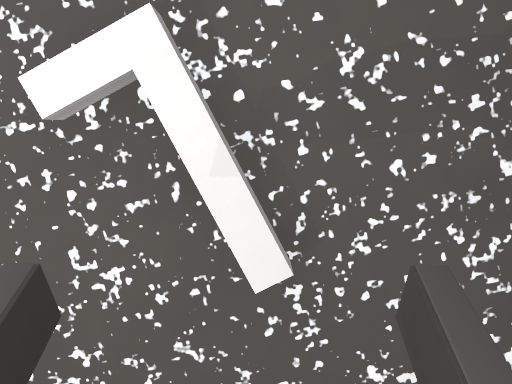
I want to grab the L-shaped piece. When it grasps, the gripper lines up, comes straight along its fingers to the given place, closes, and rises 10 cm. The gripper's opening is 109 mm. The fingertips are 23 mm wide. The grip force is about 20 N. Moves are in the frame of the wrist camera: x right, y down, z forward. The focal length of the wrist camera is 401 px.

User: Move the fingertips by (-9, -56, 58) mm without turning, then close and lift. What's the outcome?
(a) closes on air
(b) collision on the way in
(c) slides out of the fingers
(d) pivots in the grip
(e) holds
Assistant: c
